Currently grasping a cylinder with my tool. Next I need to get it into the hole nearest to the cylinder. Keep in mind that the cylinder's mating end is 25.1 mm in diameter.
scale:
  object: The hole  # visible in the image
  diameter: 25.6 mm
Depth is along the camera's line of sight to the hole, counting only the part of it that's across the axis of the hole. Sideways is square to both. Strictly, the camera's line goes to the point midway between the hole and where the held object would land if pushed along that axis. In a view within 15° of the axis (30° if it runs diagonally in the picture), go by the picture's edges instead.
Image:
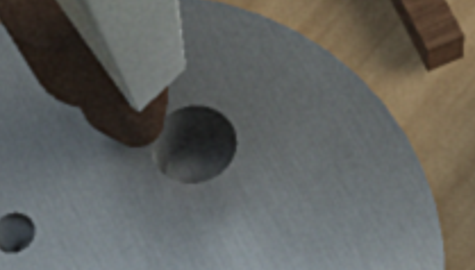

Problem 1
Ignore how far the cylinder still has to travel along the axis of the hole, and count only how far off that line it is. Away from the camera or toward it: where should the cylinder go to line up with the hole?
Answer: Toward it

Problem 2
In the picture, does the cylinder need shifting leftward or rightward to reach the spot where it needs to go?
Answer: It needs shifting rightward.

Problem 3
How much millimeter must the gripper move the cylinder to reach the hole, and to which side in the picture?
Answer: 12.6 mm to the right

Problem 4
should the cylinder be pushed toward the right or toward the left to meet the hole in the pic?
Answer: toward the right
